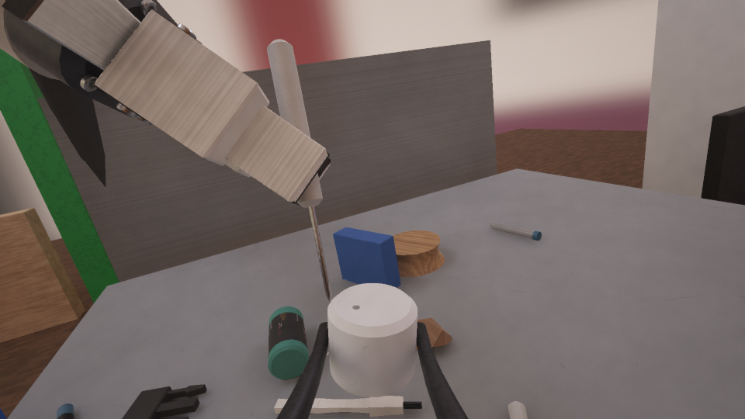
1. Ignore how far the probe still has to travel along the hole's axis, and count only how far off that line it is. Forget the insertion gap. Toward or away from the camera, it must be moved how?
Toward the camera
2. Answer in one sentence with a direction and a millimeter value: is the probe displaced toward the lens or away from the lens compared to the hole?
It is displaced 1 mm away from the lens.
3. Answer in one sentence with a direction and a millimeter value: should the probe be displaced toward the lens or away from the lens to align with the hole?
It should be displaced 1 mm toward the lens.
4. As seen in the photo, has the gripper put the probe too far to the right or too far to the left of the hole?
It has put it too far to the left.
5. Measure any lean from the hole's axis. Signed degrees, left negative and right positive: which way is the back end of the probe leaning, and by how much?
-9.6°
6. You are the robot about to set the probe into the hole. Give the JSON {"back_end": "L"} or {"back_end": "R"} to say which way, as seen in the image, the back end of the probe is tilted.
{"back_end": "L"}
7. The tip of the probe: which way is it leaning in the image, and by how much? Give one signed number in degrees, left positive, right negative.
-9.6°
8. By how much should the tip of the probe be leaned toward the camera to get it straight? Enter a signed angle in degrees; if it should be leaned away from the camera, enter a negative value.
-18.8°
